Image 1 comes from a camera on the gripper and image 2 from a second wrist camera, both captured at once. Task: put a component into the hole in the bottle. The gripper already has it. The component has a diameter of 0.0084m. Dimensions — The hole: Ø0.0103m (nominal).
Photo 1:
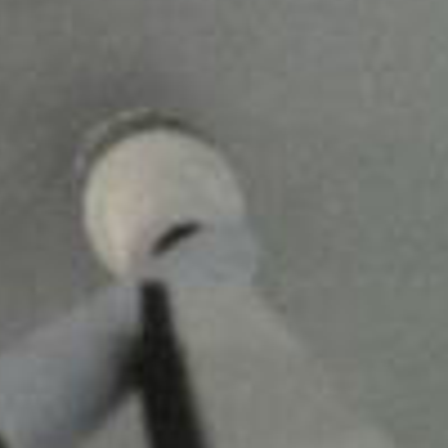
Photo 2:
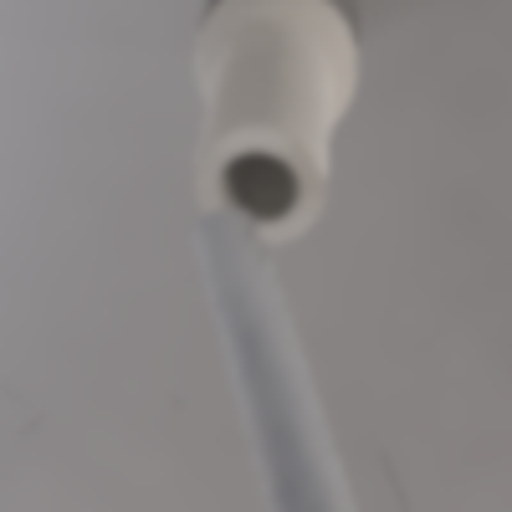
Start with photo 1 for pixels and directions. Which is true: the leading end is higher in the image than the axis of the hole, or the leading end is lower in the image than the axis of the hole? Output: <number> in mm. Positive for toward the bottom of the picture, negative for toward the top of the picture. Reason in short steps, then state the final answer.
Leading end at (226, 253), hole at (190, 261)
Gap along the axis ≈ 7.5 mm
Pushed straight in, it lands at (218, 241)
Its miss has a component of 20.0 px toward the top of the picture
Scale that way ≈ 7.65 px/mm
Offset = 20.0 / 7.65 = 2.6 mm
=> -2.6

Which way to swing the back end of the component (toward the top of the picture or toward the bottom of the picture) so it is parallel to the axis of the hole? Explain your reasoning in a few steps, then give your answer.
Leading end at (226, 253)
50 mm back along its center line: (161, 305)
If it were straight, that would be at (293, 357)
The difference has a component of 47.7 px toward the top of the picture
At about 10.12 px/mm, that's 47.7 / 10.12 = 4.7 mm
Its back end leans asin(4.7 / 50) = 5° that way, so its leading end points toward the bottom of the picture
=> Down
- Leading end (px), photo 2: (226, 235)
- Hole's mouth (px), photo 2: (259, 188)
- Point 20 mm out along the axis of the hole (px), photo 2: (247, 271)
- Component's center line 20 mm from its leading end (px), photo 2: (257, 336)
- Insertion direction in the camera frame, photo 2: [-0.01, -0.63, 0.78]
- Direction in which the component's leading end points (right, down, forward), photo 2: [-0.27, -0.68, 0.68]
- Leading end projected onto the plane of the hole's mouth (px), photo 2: (231, 206)
